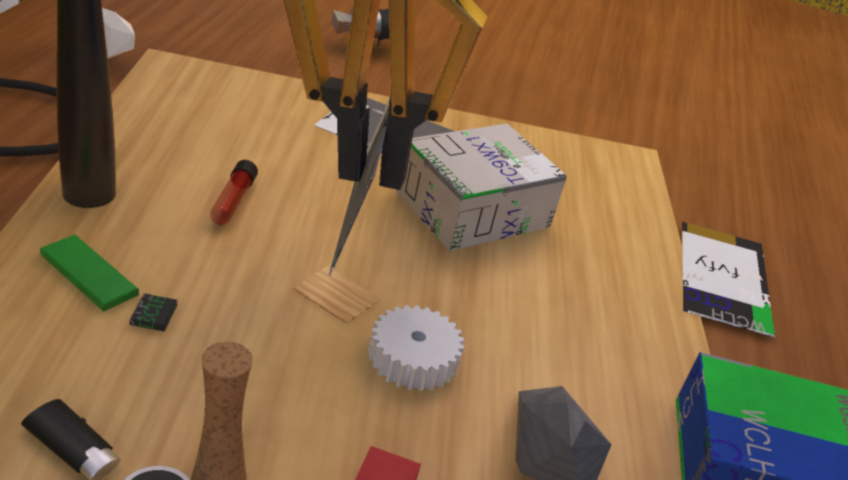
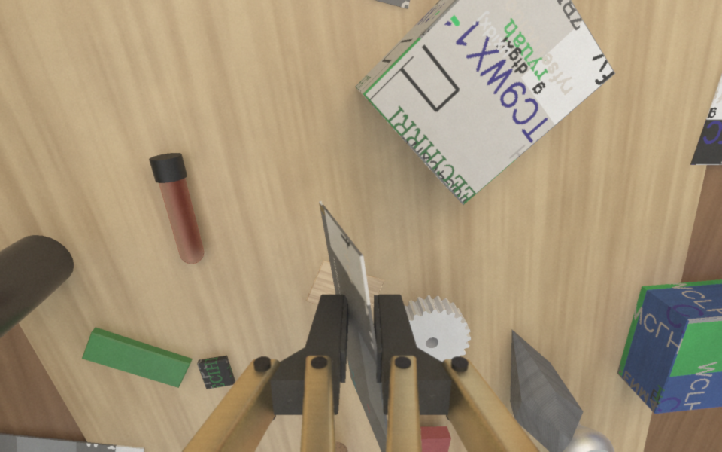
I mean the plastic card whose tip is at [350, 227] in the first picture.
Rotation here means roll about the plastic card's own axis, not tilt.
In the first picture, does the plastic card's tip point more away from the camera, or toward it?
Toward
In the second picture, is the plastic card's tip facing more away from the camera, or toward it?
Away
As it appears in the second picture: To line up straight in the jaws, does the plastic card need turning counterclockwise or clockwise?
Clockwise
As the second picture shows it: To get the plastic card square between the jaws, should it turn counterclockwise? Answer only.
No
